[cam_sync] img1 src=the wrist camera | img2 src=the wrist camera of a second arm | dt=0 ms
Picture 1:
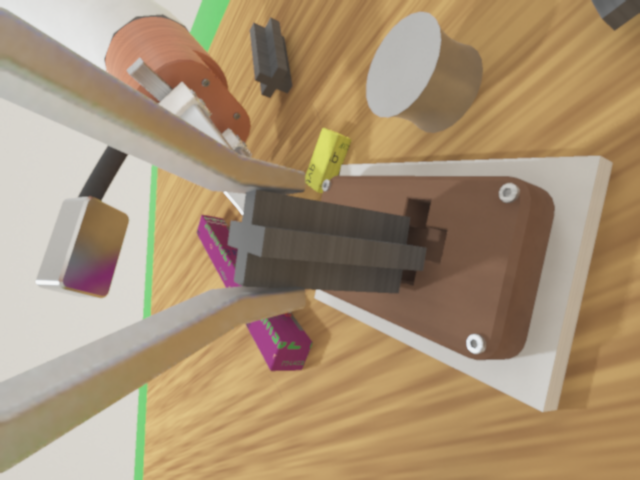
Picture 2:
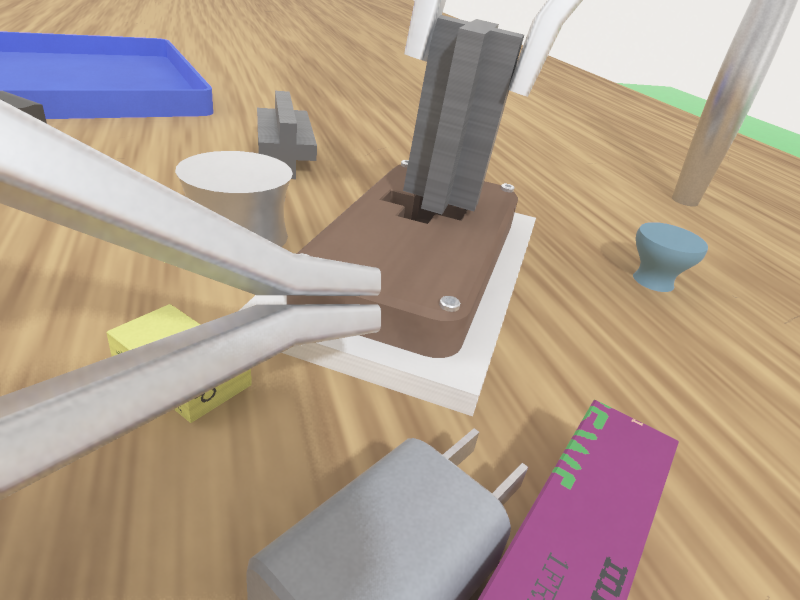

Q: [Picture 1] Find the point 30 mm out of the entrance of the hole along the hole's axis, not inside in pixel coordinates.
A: (342, 226)

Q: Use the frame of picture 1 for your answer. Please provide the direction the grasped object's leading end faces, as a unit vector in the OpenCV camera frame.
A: [0.85, 0.10, 0.52]

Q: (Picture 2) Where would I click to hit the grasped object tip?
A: (440, 197)

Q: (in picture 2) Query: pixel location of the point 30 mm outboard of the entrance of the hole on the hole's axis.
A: (437, 122)

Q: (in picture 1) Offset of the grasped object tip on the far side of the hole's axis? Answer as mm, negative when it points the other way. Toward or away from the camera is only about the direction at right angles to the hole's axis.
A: 0

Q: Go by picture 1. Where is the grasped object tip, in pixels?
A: (397, 254)

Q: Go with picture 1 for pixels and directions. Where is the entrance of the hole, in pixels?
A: (409, 240)

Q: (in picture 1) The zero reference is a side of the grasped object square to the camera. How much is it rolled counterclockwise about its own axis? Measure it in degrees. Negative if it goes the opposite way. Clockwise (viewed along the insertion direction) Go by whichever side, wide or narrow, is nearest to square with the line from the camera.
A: -3

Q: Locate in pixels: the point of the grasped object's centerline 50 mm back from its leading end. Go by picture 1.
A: (266, 239)

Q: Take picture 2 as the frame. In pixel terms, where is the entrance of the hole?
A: (424, 204)

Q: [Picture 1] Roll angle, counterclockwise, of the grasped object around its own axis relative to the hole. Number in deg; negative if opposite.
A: 2

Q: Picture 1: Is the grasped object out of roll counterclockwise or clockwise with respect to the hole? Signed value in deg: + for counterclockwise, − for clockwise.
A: 2

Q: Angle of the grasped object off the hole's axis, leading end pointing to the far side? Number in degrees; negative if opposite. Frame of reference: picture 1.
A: -1

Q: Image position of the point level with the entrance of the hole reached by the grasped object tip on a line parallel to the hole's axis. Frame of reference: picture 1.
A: (405, 255)

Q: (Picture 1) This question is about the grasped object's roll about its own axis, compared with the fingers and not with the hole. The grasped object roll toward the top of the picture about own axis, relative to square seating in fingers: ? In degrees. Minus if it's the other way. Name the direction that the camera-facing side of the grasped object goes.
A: -6

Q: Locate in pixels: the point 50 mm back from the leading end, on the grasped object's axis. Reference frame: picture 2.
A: (474, 50)

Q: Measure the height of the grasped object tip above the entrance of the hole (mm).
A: 4 mm

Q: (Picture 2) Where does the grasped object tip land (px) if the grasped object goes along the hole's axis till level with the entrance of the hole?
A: (438, 208)

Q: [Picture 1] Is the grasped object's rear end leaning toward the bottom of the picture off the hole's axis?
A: yes

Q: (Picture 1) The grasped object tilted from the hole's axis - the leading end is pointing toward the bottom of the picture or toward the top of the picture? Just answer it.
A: up

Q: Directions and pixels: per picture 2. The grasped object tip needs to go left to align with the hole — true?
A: yes
